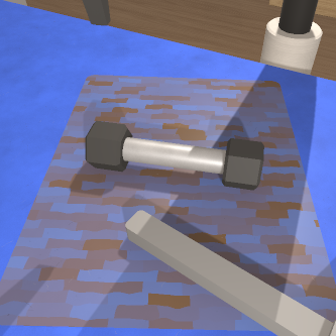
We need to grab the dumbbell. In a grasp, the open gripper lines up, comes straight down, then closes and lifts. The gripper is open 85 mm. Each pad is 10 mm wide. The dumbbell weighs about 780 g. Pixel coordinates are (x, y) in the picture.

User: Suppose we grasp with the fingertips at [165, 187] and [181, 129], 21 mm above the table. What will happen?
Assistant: It's held firmly, and lifts cleanly.
